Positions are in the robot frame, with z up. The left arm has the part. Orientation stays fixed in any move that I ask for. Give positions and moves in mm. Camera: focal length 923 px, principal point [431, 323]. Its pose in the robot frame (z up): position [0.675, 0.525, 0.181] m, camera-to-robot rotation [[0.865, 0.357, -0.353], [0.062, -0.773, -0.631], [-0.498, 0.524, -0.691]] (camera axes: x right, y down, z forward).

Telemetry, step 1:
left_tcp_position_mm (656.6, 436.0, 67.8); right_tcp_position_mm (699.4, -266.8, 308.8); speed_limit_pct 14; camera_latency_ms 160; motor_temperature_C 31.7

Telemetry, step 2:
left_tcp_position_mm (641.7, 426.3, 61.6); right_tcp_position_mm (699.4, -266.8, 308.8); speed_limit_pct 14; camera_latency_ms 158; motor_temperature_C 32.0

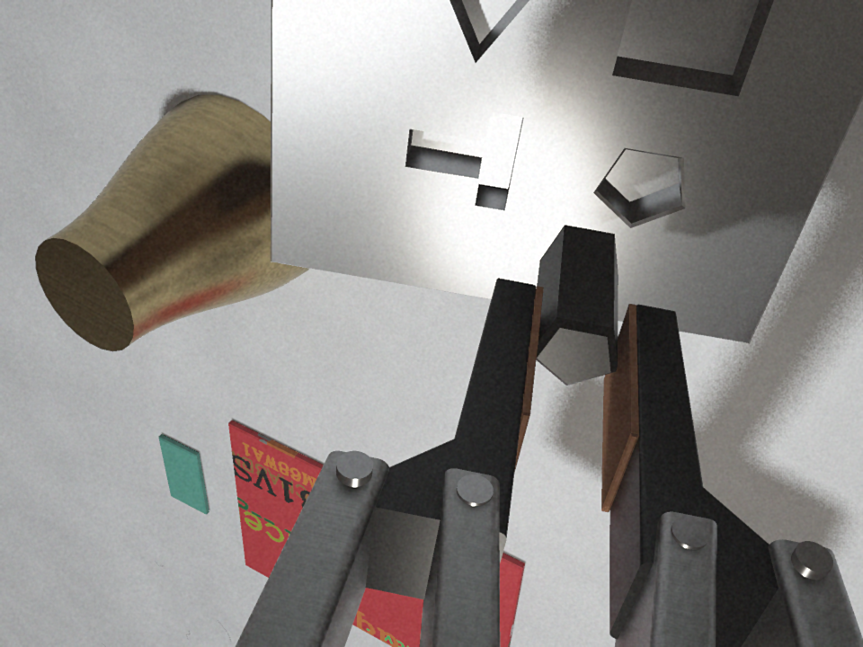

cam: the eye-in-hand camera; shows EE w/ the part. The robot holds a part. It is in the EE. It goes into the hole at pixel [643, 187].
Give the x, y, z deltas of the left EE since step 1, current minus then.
(-14.9, -9.7, -6.2)

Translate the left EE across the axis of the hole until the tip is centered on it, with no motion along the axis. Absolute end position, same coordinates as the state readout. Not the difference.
(651.9, 431.4, 57.4)

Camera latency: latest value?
158 ms

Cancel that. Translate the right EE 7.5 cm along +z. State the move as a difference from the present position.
(0.0, 0.0, 75.0)
